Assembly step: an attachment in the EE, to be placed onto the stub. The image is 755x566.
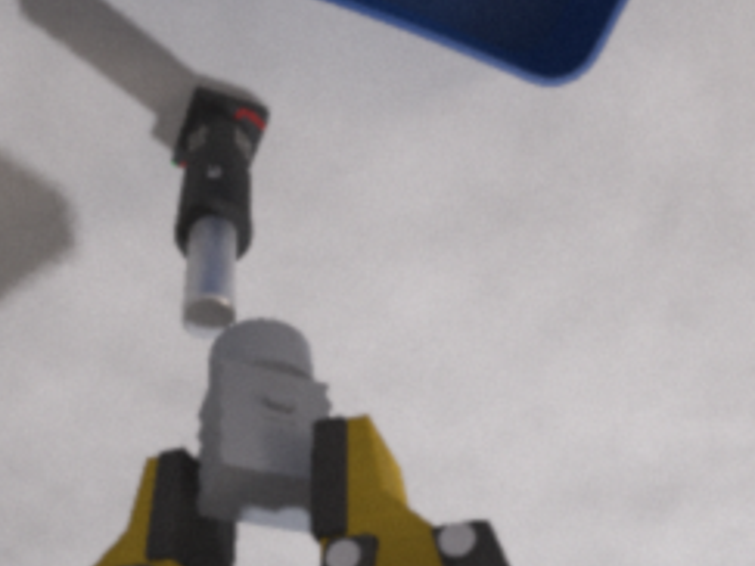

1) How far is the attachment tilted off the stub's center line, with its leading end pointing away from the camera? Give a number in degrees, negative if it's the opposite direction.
-5
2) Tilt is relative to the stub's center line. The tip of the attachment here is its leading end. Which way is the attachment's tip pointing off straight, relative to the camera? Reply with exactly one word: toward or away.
toward
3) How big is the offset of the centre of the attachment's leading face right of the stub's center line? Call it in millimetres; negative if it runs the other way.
9.8
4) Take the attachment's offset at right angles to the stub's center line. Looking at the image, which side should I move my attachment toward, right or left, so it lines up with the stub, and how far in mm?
Left, 9.8 mm
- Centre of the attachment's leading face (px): [260, 357]
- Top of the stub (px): [208, 319]
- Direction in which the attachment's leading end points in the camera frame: [-0.09, -0.71, 0.70]
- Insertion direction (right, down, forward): [-0.10, -0.64, 0.76]
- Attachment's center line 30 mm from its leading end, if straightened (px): [266, 471]
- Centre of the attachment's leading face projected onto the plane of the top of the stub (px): [258, 320]
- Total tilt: 5°
